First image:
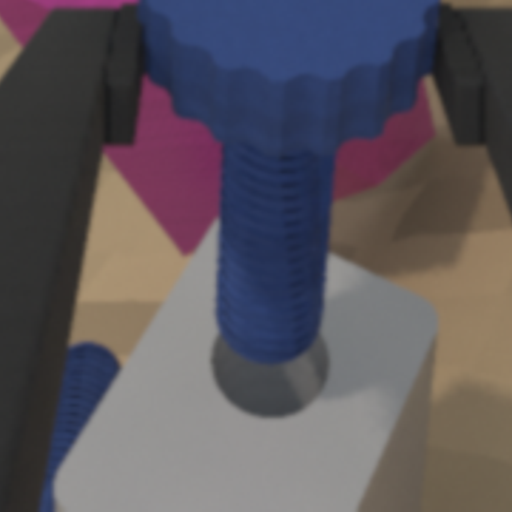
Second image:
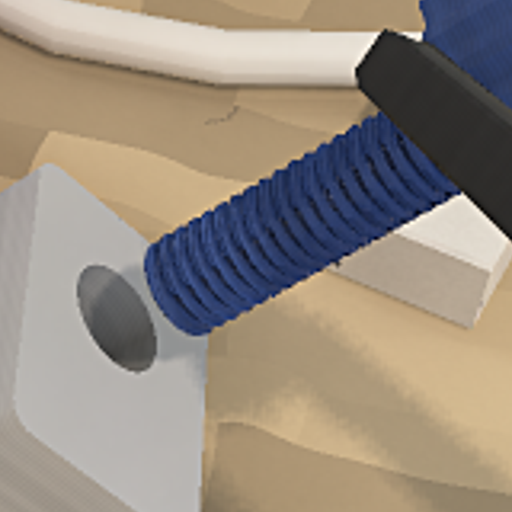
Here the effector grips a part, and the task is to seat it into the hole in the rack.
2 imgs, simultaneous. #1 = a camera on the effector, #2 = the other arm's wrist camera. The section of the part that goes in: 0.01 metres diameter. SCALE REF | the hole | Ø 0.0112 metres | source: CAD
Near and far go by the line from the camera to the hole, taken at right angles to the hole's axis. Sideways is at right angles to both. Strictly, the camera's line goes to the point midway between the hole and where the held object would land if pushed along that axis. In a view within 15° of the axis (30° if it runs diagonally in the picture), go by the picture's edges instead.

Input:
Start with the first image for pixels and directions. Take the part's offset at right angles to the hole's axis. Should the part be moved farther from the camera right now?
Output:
Yes
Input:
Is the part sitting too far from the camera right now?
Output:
No
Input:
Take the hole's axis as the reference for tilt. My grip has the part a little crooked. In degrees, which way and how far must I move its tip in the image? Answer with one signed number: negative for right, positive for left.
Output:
-2°
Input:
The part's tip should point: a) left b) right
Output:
b
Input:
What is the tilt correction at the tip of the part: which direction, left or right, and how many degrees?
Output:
Right, 2°
